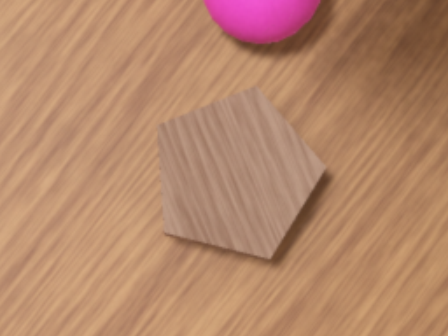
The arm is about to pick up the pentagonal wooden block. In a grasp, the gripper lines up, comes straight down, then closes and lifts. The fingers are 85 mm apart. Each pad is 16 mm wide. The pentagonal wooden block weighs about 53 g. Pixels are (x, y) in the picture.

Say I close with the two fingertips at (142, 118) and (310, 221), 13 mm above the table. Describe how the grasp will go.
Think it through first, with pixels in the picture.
Way in: clear.
The fingers overlap it by 12 mm from their tips.
Width at the pads: 69 mm
Once gripped, the pads press on it head-on.
Weight: about 53 g
Center of mass: (232, 176), 3 mm horizontally from the middle of where it's gripped
The pads can hold that.
Answer: It's held firmly, and lifts cleanly.
